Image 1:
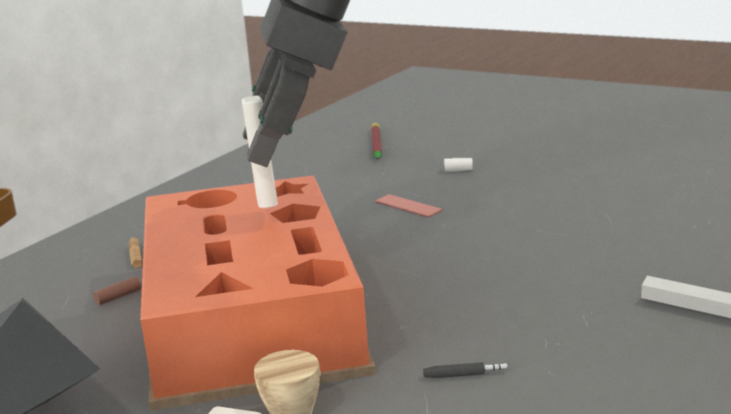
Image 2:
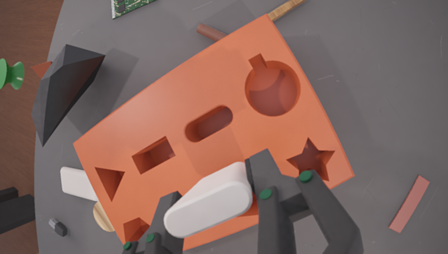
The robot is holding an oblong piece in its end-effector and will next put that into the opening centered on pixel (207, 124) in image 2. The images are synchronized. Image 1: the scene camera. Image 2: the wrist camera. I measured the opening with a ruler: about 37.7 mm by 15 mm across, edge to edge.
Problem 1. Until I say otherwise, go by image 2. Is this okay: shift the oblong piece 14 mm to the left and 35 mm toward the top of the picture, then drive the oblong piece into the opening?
Not yet. Tilt the oblong piece's back end 7 degrees to the left and 6 degrees toward the bottom of the picture, pivoting on its tip. Then make that move, and guide it straight in.
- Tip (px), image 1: (267, 203)
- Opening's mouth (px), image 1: (214, 223)
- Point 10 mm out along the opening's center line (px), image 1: (213, 210)
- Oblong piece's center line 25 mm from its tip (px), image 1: (262, 167)
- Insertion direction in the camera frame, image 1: [0.07, 0.93, 0.37]
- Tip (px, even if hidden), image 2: (223, 179)
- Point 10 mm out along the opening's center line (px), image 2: (203, 125)
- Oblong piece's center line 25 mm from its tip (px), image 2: (219, 186)
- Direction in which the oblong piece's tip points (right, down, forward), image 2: [0.11, 0.04, 0.99]
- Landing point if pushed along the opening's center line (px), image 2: (227, 174)
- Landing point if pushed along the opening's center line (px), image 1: (269, 219)
